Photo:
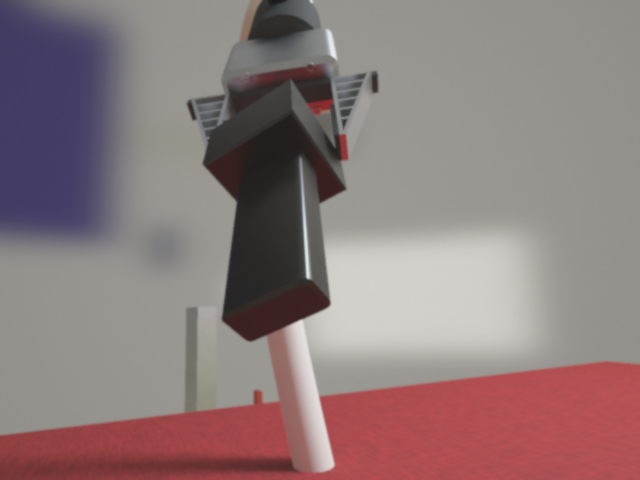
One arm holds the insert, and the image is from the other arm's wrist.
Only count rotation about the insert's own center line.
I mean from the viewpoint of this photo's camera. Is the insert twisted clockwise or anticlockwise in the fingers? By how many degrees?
23° anticlockwise
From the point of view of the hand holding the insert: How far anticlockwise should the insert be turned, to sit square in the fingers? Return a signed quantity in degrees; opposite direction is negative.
+23
